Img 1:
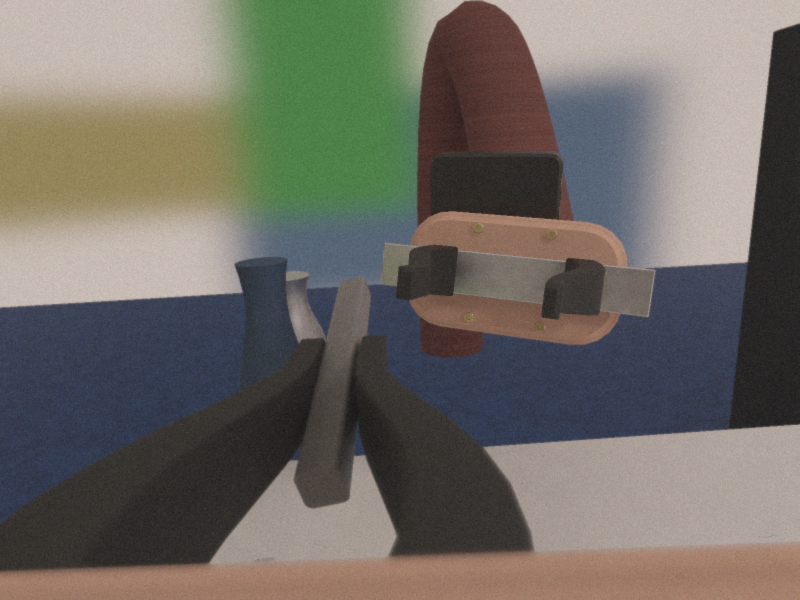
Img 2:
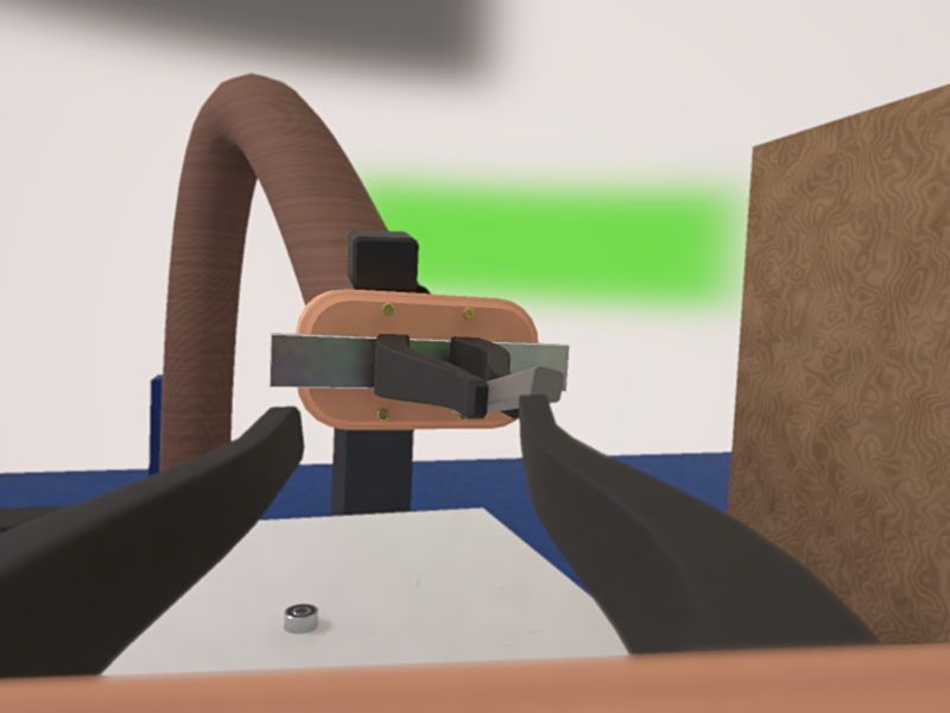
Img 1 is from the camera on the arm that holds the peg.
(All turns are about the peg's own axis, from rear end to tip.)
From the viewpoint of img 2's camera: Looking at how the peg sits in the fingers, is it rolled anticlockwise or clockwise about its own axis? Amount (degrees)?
Clockwise, 12.0 degrees
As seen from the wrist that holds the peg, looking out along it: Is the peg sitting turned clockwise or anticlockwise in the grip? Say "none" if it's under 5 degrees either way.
Anticlockwise
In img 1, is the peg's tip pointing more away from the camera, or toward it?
Away
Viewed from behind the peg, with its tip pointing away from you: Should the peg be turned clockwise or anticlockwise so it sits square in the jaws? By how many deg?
Clockwise, 12.0 degrees
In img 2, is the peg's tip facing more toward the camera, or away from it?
Toward
